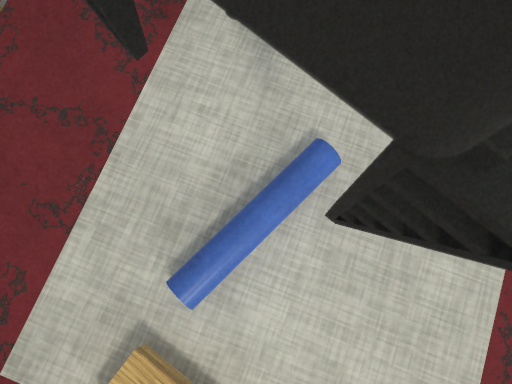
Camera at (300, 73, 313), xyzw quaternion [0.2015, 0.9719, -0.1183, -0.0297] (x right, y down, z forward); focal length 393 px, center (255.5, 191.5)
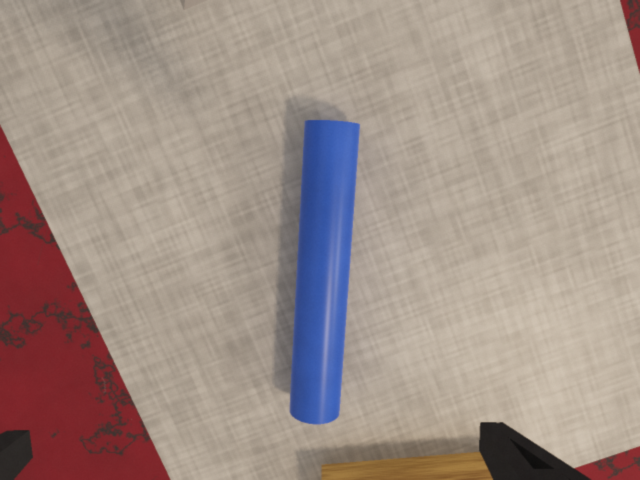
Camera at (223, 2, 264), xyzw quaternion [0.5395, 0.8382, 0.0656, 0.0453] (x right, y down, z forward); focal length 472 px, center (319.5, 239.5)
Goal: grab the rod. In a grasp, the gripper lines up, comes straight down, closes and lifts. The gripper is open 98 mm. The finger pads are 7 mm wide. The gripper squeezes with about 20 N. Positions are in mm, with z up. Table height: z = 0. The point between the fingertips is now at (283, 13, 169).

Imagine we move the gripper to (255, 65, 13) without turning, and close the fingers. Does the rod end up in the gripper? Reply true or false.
false

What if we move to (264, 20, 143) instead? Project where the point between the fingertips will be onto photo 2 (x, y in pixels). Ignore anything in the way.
(318, 333)

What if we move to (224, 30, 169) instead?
(445, 228)

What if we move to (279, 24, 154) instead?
(308, 405)

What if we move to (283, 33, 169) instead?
(333, 473)

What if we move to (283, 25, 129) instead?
(307, 378)
